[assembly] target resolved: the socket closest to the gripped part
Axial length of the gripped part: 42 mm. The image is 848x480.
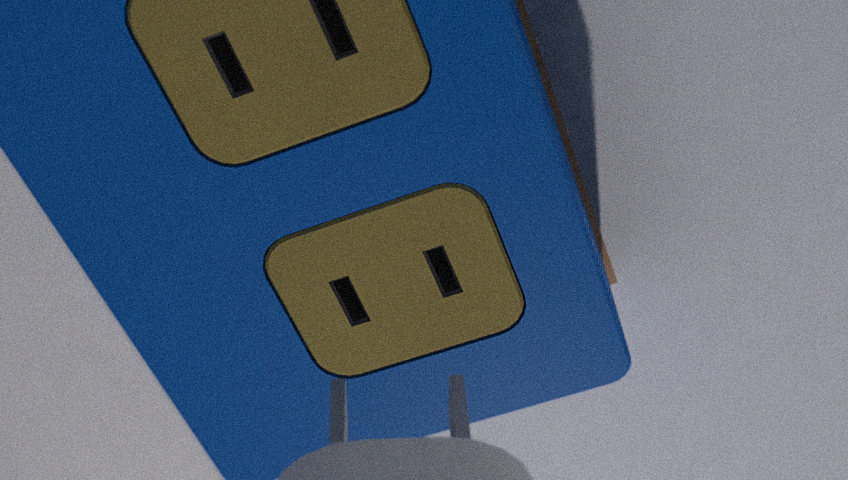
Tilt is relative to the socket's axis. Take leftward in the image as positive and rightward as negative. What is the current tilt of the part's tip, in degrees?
3.2°
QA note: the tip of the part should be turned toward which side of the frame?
Right
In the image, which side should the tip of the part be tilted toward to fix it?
Right
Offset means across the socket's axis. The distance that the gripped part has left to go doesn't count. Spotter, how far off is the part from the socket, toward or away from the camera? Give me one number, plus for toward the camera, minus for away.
-1 mm
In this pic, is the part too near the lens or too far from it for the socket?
Too far
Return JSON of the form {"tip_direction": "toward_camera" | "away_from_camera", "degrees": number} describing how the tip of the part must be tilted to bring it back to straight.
{"tip_direction": "away_from_camera", "degrees": 3.6}
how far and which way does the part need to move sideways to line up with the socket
1 mm left
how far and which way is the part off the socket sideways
1 mm right
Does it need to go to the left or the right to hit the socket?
left
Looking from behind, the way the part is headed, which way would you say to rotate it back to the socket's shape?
Counterclockwise.
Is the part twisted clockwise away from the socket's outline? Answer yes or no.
Yes
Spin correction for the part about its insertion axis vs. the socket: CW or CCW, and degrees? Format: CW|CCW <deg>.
CCW 20.9
